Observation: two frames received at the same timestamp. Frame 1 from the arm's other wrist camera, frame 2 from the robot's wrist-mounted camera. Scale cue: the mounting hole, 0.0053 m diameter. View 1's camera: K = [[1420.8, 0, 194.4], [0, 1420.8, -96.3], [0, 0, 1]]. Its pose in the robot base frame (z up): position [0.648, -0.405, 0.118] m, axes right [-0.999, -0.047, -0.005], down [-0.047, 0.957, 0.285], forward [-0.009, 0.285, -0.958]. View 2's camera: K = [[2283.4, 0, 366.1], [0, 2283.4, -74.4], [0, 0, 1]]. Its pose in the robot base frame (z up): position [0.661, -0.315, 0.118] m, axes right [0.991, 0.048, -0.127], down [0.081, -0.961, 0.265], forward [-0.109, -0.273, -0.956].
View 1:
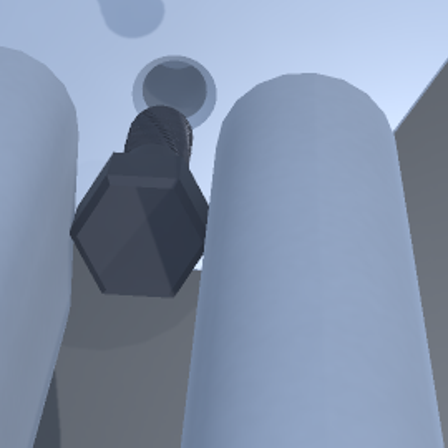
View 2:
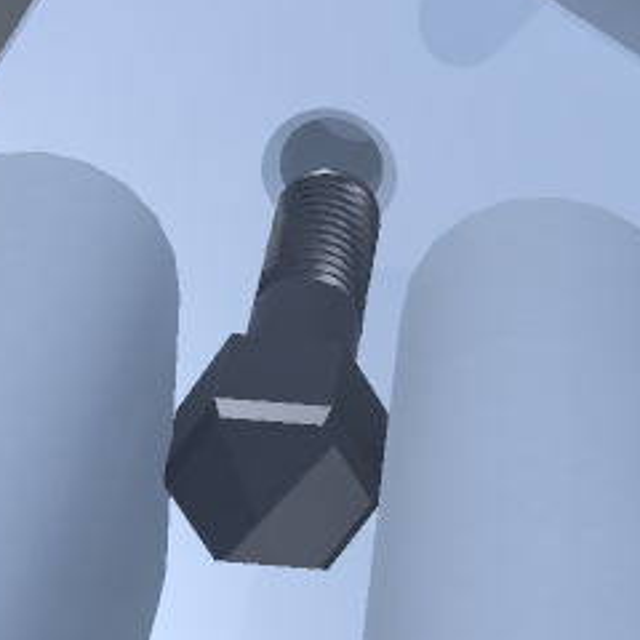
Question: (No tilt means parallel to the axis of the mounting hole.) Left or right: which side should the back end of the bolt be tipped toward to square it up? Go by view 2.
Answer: Left
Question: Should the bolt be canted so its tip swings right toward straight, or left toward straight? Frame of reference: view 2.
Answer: Right
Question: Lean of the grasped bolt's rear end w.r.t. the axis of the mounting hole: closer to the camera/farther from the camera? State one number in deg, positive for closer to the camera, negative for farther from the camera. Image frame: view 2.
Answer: -7
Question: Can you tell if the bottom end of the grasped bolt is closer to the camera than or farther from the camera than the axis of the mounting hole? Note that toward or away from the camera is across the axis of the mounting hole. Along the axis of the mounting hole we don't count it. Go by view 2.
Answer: Closer
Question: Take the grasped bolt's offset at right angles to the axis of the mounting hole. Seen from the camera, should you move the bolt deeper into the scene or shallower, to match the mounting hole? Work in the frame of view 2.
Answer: Deeper
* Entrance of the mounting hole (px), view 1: (174, 94)
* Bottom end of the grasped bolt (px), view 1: (160, 135)
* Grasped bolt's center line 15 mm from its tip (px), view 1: (146, 204)
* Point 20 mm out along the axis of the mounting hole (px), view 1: (168, 217)
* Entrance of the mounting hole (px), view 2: (329, 172)
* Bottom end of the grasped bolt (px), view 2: (329, 211)
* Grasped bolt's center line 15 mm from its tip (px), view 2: (290, 399)
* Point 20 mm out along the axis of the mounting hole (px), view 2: (260, 350)
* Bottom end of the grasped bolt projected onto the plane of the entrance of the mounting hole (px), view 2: (347, 162)
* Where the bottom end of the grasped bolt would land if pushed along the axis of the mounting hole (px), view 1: (163, 101)
